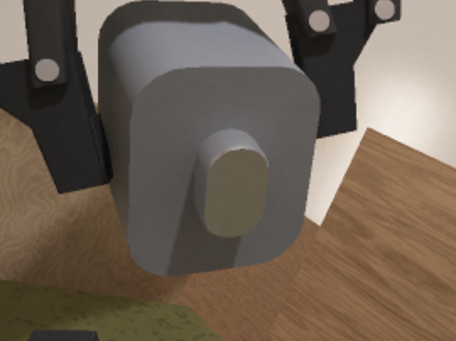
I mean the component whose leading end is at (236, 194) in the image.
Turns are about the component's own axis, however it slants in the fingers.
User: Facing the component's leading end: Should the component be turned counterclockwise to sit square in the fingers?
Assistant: Yes
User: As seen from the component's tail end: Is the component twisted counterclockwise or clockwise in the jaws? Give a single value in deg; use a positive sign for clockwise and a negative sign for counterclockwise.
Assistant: -15
